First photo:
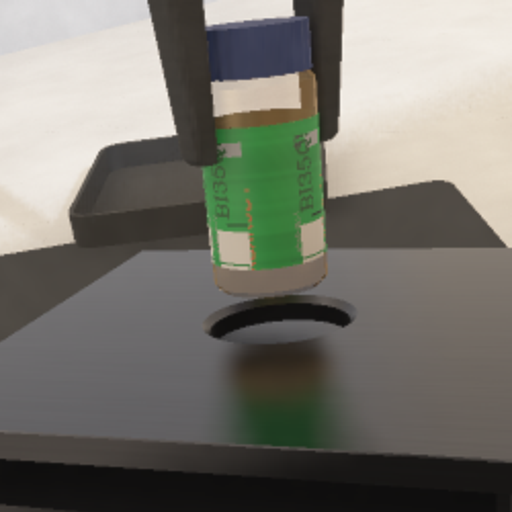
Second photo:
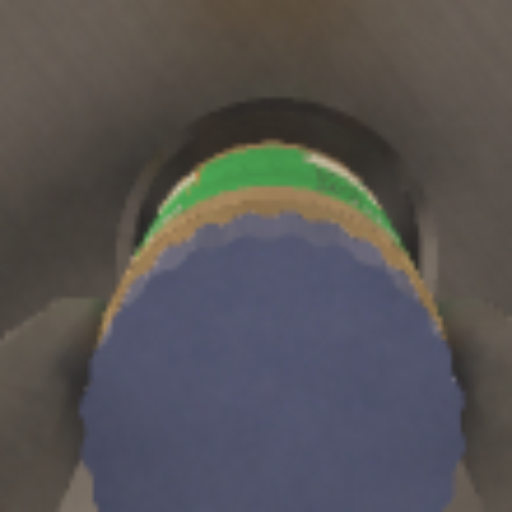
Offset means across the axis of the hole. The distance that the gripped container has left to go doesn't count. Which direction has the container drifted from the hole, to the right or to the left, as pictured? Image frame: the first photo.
It has drifted to the left.
